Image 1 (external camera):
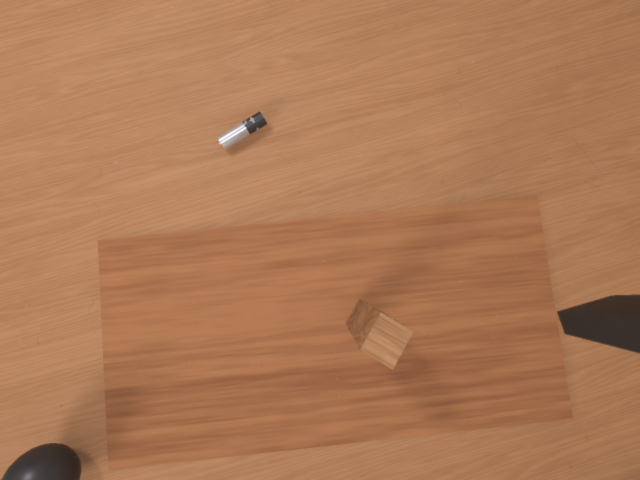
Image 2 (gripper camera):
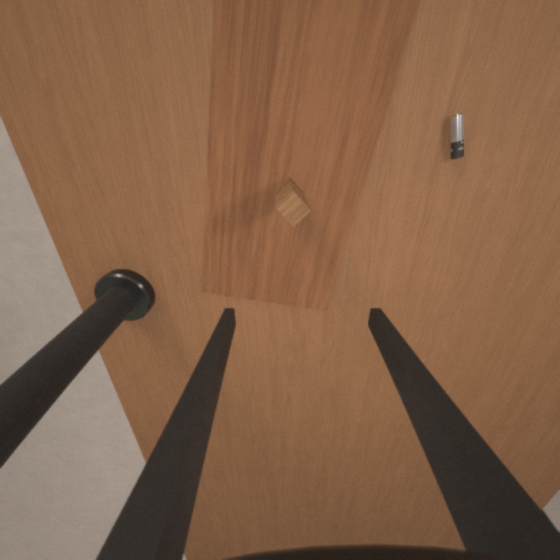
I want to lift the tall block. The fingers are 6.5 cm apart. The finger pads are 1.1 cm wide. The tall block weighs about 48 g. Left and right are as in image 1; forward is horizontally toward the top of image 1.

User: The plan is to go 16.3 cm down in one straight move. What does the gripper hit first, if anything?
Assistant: Nothing
